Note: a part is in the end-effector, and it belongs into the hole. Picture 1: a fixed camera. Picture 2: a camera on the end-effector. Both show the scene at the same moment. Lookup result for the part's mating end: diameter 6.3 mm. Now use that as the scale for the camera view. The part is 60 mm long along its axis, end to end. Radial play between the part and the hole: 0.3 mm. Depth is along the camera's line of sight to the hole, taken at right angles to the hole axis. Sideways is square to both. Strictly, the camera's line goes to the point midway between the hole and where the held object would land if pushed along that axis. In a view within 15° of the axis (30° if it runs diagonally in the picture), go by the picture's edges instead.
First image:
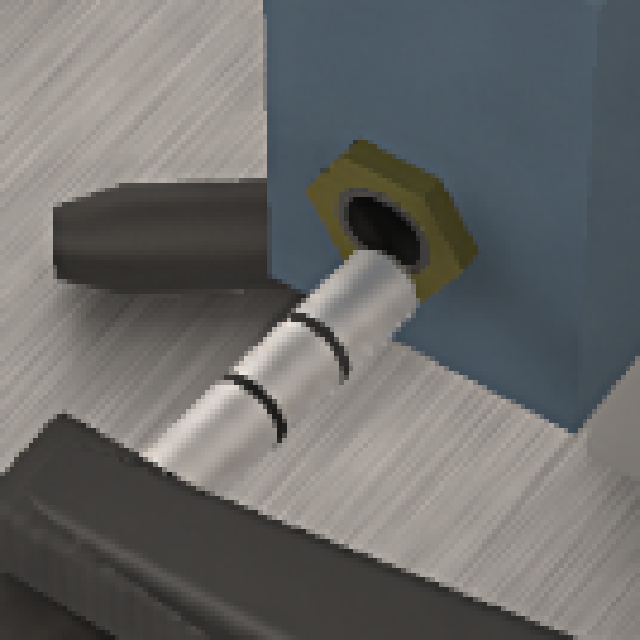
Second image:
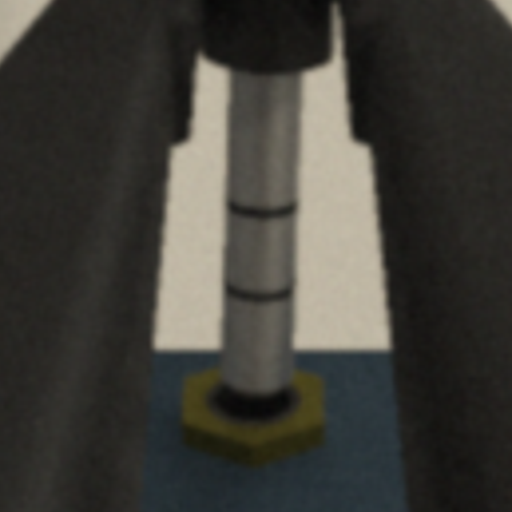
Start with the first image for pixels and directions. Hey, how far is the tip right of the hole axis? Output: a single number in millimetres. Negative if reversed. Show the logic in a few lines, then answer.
Tip at [391, 276], hole at [383, 231]
Gap along the axis ≈ 3.5 mm
Pushed straight in, it lands at [417, 245]
Its miss has a component of 35.4 px right
Scale that way ≈ 13.24 px/mm
Offset = 35.4 / 13.24 = 2.7 mm
Final answer: 2.7
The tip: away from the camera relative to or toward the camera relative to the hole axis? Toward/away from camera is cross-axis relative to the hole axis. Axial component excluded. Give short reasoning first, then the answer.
The first image: tip at [391, 276], hole at [383, 231]
The second image: tip at [256, 383], hole at [253, 399]
Let g be the gap along the axis, d the offset away from the first image's camera, and s the offset to the right in the first image
s ≈ 2.7 mm
In the first image it looks 2.1 mm out along the axis: 0.85 g + 0.53 d = 2.1
In the second image it looks 0.3 mm across the axis (right is positive): -0.91 d - 0.42 s = 0.3
Solving: g = 3.5 mm, d = -1.6 mm
Final answer: Toward
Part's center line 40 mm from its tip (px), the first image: [44, 607]
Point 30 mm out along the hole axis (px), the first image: [155, 497]
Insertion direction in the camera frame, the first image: [0.59, -0.66, 0.47]
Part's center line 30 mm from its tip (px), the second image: [266, 52]
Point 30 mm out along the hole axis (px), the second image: [250, 87]
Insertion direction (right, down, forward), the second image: [0.02, 0.96, 0.29]
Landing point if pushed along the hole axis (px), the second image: [256, 418]
